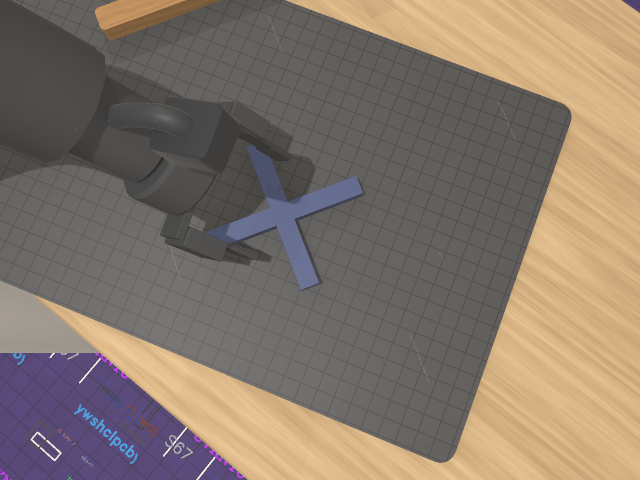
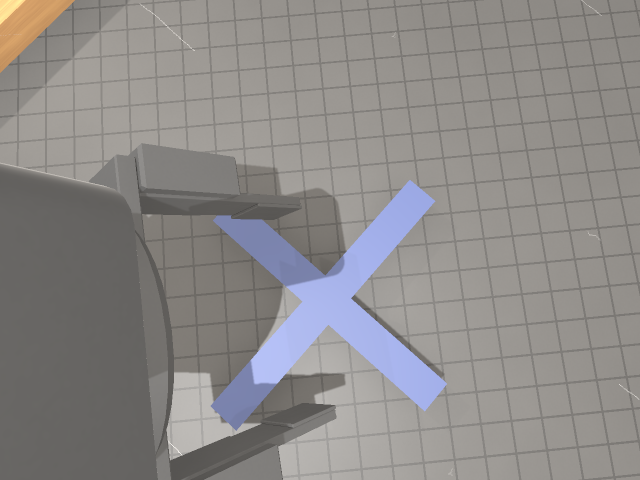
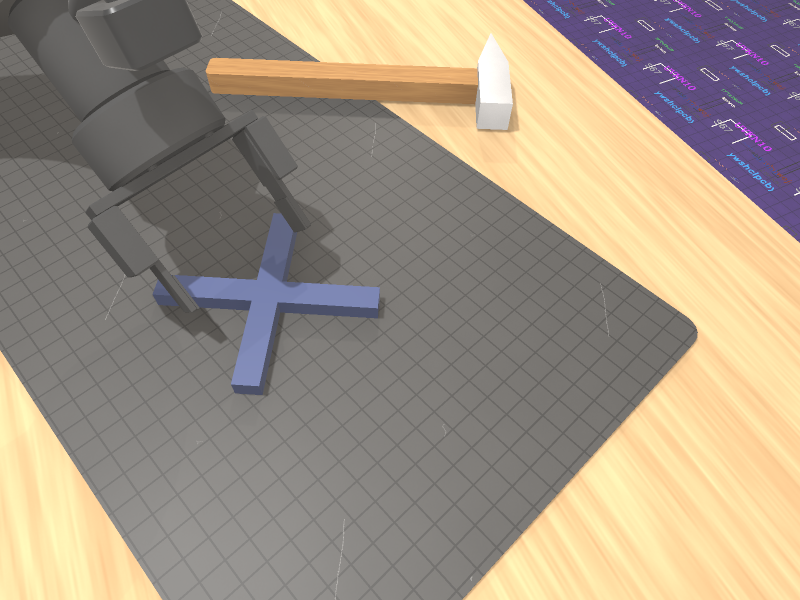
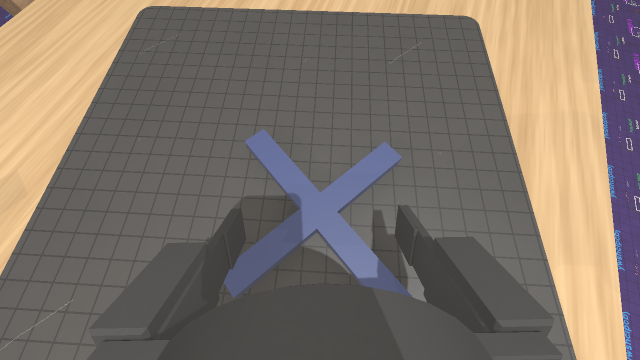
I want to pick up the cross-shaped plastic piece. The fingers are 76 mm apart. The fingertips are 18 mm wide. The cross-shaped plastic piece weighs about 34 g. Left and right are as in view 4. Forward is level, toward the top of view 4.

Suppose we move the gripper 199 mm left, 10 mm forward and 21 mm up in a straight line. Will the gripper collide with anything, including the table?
No
